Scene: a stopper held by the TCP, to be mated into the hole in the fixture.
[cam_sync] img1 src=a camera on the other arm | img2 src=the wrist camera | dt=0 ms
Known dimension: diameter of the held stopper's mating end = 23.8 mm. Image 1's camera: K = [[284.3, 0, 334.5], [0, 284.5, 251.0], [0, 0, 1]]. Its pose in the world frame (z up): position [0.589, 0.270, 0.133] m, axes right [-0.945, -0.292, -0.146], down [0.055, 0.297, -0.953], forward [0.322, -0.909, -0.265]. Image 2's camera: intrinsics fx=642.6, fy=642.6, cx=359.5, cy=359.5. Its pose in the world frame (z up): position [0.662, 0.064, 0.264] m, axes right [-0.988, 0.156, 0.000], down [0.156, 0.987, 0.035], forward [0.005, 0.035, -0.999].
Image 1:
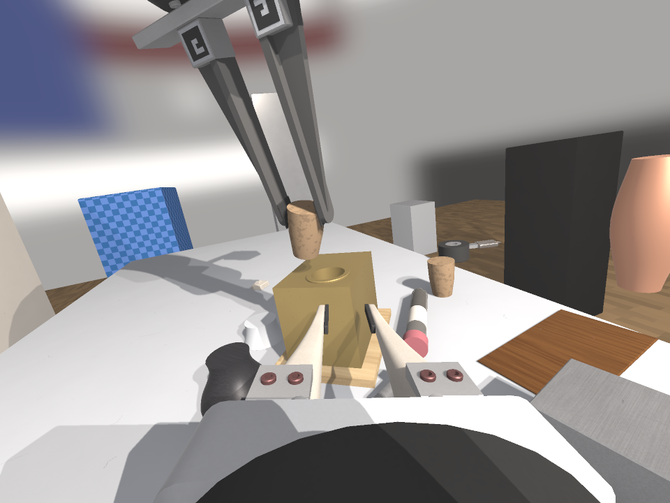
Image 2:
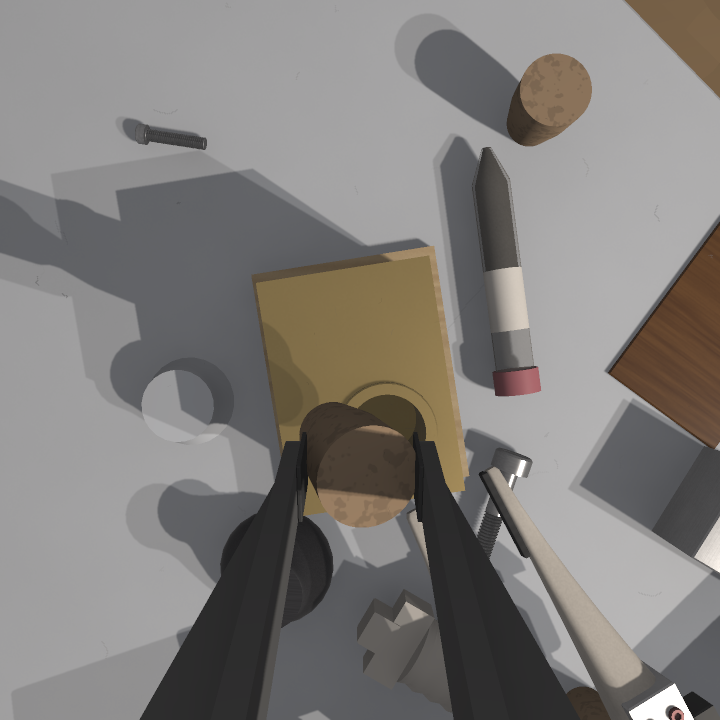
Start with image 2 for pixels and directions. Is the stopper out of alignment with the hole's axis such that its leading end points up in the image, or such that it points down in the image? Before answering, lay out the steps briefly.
Leading end at [330, 433]
30 mm back along its center line: [362, 469]
If it were straight, that would be at [325, 451]
The difference has a component of 18.9 px down in the image
At about 4.12 px/mm, that's 18.9 / 4.12 = 4.6 mm
Its back end leans asin(4.6 / 30) = 9° that way, so its leading end points up in the image
Answer: up

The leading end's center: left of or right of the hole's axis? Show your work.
Leading end at [330, 433], hole at [387, 433]
Gap along the axis ≈ 14.3 mm
Pushed straight in, it lands at [333, 426]
Its miss has a component of 54.3 px left
Scale that way ≈ 3.24 px/mm
Offset = 54.3 / 3.24 = 16.8 mm
Answer: left

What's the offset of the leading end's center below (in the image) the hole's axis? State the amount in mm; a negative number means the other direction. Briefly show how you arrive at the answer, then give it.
Leading end at [330, 433], hole at [387, 433]
Gap along the axis ≈ 14.3 mm
Pushed straight in, it lands at [333, 426]
Its miss has a component of 7.0 px up in the image
Scale that way ≈ 3.23 px/mm
Offset = 7.0 / 3.23 = 2.2 mm
Answer: -2.2

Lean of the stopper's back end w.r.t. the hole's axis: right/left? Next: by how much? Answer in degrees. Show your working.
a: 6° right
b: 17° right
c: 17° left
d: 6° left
Leading end at [330, 433]
30 mm back along its center line: [362, 469]
If it were straight, that would be at [325, 451]
The difference has a component of 36.7 px right
At about 4.15 px/mm, that's 36.7 / 4.15 = 8.8 mm
Its back end leans asin(8.8 / 30) = 17° that way, so its leading end points left
Answer: b
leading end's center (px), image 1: [305, 252]
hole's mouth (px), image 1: [327, 273]
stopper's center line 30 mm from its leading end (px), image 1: [306, 214]
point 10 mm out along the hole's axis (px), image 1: [325, 259]
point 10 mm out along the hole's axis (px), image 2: [388, 438]
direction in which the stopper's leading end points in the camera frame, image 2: [-0.30, -0.19, 0.94]
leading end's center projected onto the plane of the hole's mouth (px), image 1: [309, 271]

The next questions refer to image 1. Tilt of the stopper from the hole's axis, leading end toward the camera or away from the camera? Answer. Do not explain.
away

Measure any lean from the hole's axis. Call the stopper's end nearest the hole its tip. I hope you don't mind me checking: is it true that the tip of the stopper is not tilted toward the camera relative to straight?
Yes
